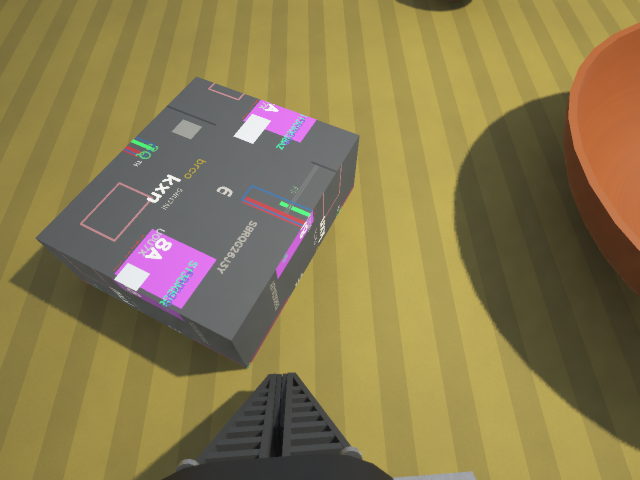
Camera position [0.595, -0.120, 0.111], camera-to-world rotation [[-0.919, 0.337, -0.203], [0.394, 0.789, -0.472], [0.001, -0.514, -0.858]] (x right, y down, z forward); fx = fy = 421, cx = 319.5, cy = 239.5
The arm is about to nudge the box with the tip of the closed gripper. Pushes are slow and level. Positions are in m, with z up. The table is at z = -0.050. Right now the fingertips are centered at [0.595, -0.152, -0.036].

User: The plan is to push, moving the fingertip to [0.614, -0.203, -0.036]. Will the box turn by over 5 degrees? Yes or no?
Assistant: Yes
